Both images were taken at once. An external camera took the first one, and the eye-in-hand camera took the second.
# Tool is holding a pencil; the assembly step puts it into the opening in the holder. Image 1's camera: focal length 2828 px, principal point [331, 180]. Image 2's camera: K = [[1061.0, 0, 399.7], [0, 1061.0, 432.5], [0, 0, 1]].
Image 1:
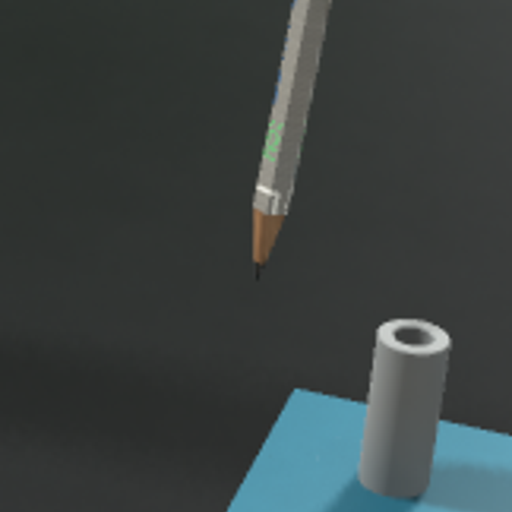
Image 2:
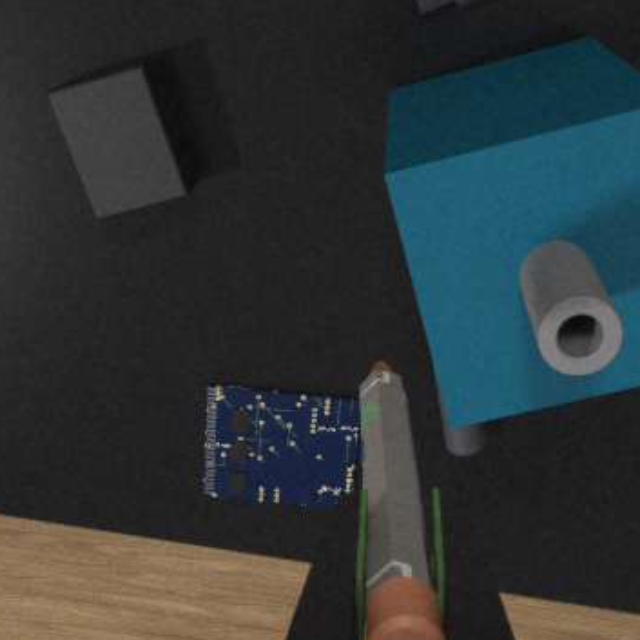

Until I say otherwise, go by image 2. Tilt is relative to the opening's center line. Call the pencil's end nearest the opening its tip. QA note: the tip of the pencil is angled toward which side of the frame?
Left
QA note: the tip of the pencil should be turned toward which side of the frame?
Right
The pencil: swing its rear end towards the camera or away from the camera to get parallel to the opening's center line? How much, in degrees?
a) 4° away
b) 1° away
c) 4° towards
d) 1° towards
a
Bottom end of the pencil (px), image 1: [256, 278]
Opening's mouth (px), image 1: [414, 335]
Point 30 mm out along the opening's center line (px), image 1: [430, 225]
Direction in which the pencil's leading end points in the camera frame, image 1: [-0.19, 0.91, 0.37]
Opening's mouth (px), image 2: [580, 337]
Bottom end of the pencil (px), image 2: [380, 360]
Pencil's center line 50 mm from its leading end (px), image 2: [388, 454]
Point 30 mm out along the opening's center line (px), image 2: [605, 396]
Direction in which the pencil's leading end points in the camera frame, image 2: [-0.05, -0.38, 0.92]
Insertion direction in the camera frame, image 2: [0.00, -0.45, 0.89]
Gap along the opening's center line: 2.9 mm
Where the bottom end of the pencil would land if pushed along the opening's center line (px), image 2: [380, 354]
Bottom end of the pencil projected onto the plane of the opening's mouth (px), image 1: [255, 289]
